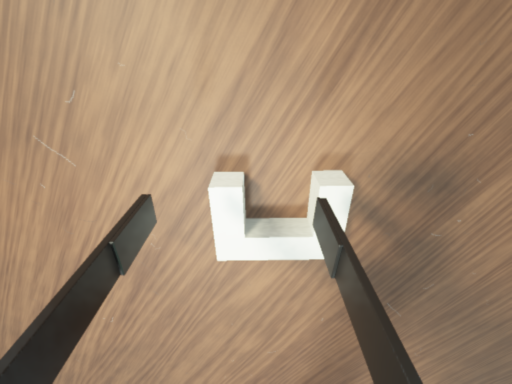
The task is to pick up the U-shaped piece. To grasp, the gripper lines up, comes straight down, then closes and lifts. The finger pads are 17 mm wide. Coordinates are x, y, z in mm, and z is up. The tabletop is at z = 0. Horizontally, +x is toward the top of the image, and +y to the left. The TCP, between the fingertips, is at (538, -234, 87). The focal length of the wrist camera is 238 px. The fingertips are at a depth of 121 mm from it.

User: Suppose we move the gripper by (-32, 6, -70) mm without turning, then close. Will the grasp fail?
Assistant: No.

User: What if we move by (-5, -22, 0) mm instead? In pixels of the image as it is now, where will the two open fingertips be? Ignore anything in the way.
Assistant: (198, 216) and (354, 218)

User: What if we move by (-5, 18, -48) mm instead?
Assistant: (155, 176) and (272, 178)

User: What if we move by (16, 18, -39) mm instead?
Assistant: (143, 151) and (274, 154)

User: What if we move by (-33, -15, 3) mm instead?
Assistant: (191, 260) and (335, 262)
